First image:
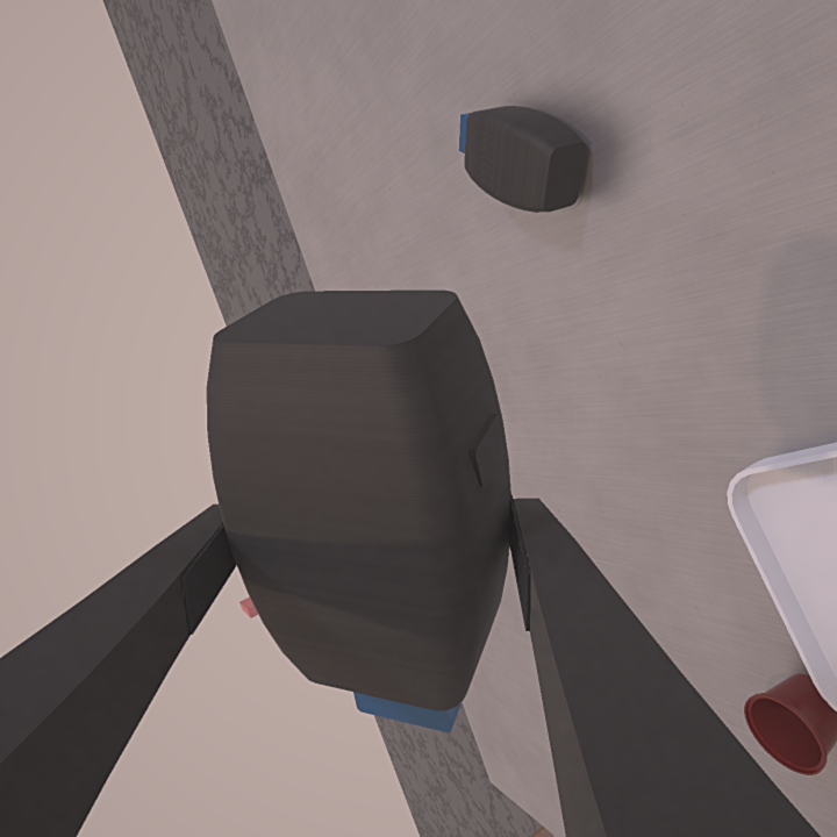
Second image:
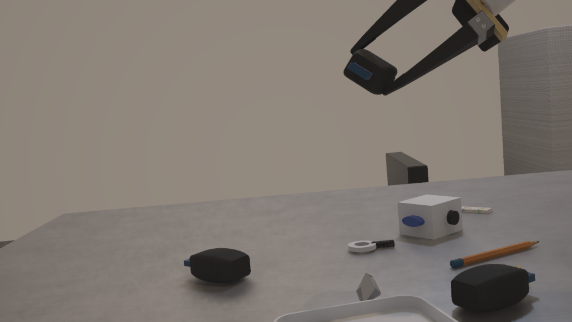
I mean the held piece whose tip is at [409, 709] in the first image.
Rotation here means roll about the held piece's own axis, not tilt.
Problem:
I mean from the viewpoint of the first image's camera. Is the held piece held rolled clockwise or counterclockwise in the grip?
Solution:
Clockwise
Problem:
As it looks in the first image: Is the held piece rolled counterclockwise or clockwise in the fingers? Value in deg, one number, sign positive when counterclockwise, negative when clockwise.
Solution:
-19
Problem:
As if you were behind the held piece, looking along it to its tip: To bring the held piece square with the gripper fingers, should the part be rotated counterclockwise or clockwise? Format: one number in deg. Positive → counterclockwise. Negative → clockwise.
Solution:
19
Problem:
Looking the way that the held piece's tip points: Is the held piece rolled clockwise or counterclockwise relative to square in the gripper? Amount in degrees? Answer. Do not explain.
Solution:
Clockwise, 19°
